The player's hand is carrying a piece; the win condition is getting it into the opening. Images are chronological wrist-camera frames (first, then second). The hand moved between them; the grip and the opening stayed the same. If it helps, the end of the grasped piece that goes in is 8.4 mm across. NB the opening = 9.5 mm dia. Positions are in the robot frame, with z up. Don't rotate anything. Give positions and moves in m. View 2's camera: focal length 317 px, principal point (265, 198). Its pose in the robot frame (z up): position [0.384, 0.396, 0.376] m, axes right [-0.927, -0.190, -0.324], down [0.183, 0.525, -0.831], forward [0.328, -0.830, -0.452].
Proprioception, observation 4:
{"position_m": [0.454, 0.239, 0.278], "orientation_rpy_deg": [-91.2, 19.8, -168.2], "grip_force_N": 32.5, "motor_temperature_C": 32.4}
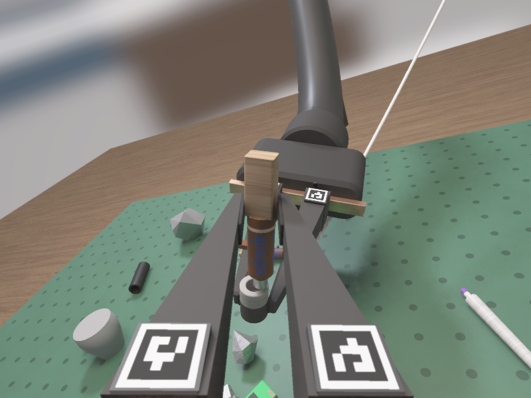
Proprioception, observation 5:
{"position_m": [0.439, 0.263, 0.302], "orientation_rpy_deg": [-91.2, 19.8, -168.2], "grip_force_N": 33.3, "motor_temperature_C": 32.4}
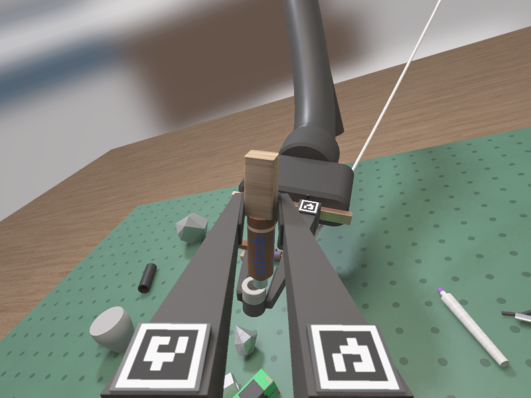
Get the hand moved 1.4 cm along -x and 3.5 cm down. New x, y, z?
[0.425, 0.263, 0.267]
